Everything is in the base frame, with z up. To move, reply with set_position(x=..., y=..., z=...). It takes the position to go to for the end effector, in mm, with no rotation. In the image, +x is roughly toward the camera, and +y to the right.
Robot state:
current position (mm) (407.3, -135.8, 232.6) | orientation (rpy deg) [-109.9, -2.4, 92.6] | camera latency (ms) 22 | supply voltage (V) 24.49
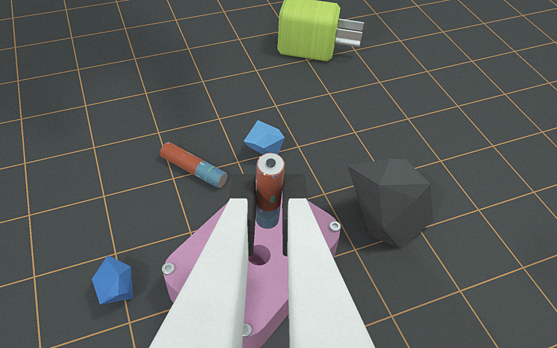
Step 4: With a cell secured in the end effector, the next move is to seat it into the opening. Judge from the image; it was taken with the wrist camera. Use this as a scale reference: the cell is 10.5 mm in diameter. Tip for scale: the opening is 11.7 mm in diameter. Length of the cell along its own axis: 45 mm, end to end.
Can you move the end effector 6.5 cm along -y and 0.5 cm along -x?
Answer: set_position(x=402.3, y=-200.8, z=232.6)
